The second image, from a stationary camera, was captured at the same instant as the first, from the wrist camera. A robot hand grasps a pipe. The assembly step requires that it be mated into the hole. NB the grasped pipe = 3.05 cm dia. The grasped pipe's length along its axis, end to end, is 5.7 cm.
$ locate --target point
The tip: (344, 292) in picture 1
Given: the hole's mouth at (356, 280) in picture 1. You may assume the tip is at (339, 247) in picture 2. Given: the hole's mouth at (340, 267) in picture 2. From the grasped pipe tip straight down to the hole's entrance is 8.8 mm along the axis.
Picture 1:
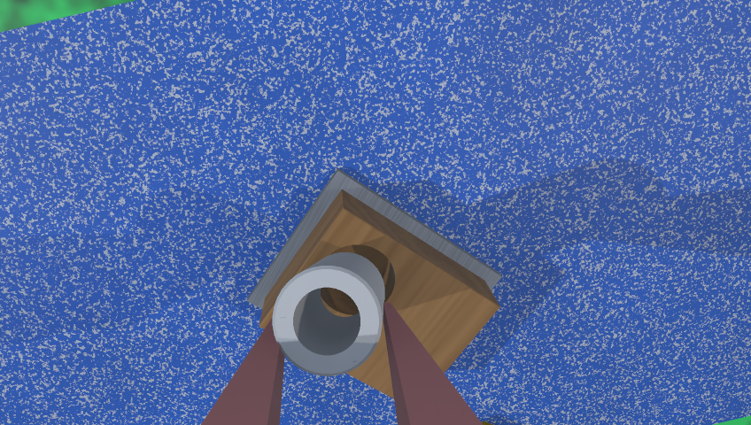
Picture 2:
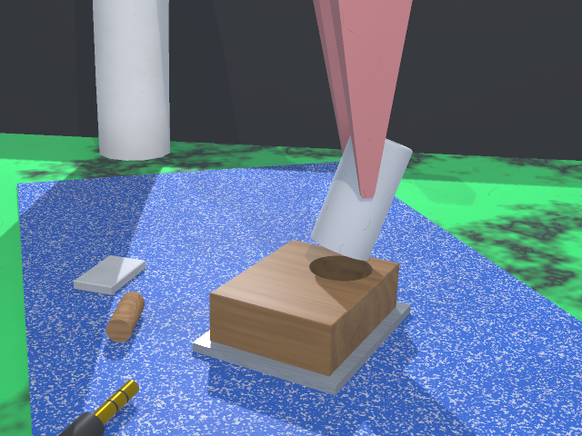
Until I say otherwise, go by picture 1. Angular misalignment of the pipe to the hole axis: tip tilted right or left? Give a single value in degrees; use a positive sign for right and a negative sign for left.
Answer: 5
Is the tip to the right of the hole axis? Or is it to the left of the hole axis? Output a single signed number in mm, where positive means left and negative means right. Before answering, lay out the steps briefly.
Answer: Tip at (344, 292), hole at (356, 280)
Gap along the axis ≈ 8.8 mm
Pushed straight in, it lands at (344, 281)
Its miss has a component of 12.1 px left
Scale that way ≈ 2.54 px/mm
Offset = 12.1 / 2.54 = 4.8 mm
=> 4.8
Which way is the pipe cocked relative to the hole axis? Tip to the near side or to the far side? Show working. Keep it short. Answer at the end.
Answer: Tip at (344, 292)
50 mm back along its center line: (329, 316)
If it were straight, that would be at (350, 373)
The difference has a component of 52.3 px to the near side
At about 2.95 px/mm, that's 52.3 / 2.95 = 17.7 mm
Its rear end leans asin(17.7 / 50) = 21° that way, so its tip points to the far side
=> Far side
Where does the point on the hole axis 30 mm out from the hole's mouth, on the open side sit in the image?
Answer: (360, 320)
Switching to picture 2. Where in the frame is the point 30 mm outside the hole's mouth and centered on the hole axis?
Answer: (343, 209)
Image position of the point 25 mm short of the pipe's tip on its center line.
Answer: (358, 200)
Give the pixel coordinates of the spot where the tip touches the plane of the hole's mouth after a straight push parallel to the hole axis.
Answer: (338, 264)
